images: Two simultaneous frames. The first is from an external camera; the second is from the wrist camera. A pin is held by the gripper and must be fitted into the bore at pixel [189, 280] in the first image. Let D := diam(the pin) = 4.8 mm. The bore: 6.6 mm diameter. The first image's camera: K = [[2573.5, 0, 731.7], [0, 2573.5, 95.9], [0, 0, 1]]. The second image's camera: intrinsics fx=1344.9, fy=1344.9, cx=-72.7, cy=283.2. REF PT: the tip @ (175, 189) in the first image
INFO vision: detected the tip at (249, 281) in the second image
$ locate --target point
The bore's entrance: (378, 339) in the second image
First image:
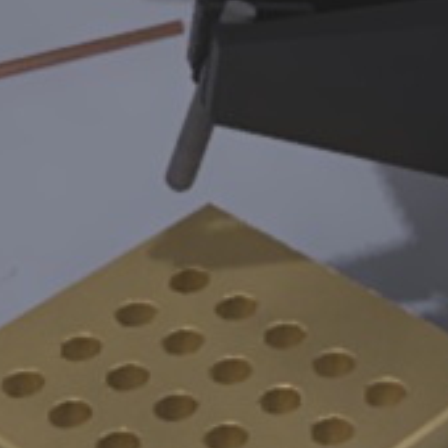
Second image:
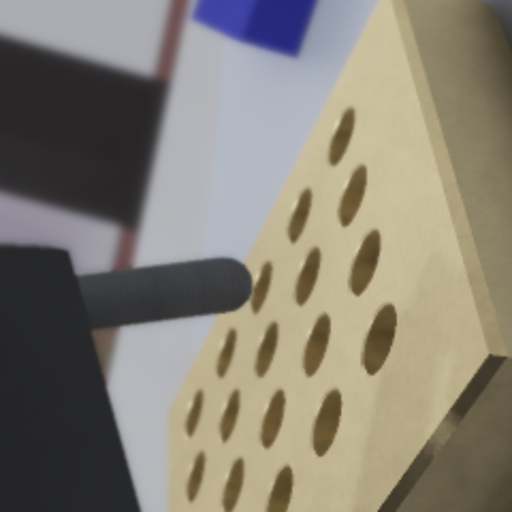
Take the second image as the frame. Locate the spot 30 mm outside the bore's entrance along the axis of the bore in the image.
(57, 249)
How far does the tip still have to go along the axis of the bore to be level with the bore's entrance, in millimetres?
14.2 mm
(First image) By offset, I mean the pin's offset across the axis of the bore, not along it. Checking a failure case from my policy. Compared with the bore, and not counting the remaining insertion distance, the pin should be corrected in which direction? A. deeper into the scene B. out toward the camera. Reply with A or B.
B
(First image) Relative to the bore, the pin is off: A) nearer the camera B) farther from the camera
B
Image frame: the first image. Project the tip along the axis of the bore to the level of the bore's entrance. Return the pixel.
(185, 259)
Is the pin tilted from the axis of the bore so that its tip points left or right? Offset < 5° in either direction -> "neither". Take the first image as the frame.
Left
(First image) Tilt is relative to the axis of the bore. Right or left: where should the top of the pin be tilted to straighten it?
left
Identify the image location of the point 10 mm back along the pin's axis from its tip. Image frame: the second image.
(138, 295)
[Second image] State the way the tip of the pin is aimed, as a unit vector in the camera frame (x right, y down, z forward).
[0.98, -0.12, 0.18]
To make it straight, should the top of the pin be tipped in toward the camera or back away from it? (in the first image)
It should be tipped 3.0 degrees in toward the camera.
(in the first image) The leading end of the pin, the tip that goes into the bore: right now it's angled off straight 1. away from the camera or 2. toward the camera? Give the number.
2
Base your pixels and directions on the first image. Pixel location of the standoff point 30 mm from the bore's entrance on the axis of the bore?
(168, 127)
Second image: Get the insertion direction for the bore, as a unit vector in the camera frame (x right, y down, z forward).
[0.96, 0.27, 0.04]
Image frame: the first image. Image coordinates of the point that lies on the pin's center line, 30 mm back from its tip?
(233, 30)
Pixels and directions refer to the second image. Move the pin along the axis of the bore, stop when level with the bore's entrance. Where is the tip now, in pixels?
(407, 325)
